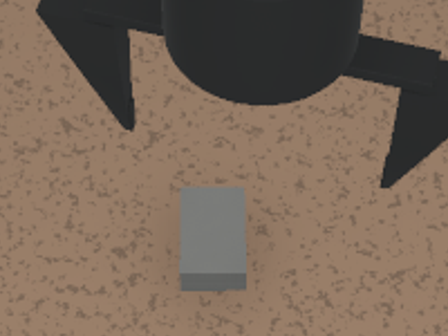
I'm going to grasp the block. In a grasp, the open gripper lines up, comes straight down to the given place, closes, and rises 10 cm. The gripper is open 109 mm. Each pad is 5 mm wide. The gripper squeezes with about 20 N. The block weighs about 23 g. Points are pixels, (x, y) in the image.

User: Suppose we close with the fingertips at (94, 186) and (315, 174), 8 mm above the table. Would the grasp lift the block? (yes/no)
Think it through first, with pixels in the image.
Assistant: Way in: clear.
Between the pads: nothing. They close 7 mm to the side of it.
Answer: no
